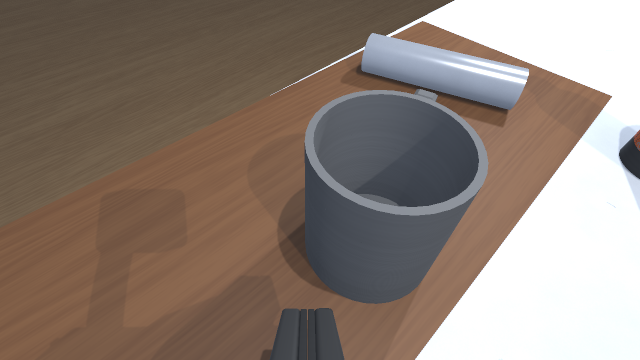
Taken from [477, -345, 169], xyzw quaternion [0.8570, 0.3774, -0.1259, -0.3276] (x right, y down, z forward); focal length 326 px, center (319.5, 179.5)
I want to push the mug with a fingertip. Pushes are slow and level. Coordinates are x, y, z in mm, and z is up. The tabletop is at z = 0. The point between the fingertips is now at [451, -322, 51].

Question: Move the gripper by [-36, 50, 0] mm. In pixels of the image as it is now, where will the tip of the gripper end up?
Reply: [336, 193]

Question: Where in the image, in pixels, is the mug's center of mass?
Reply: [380, 199]

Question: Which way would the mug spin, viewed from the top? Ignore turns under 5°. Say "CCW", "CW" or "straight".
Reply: CW
